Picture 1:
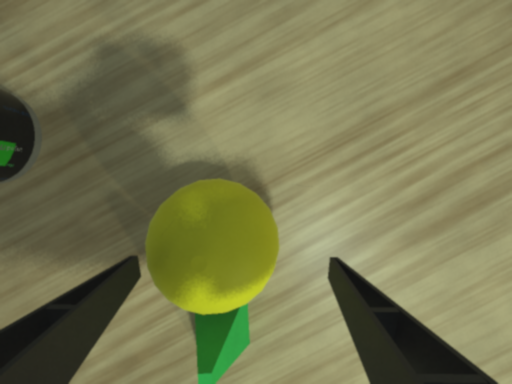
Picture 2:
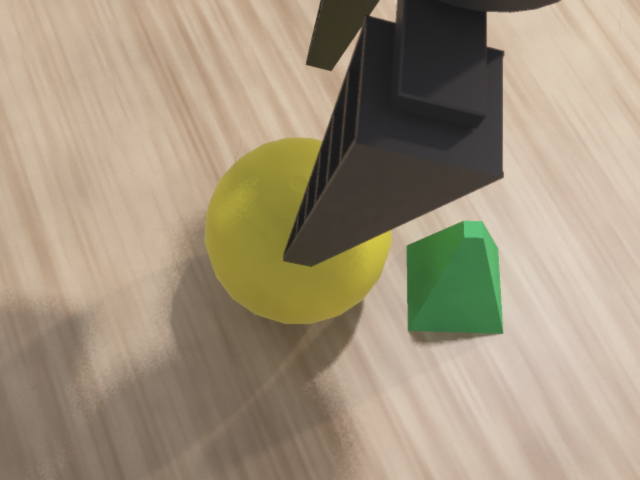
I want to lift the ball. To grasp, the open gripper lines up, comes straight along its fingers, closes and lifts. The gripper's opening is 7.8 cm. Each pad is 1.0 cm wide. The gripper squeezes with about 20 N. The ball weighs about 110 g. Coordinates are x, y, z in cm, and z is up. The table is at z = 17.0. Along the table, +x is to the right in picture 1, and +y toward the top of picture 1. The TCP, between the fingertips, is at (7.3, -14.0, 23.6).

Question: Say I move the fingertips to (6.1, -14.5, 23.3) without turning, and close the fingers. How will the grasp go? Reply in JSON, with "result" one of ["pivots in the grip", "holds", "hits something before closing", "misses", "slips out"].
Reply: {"result": "slips out"}
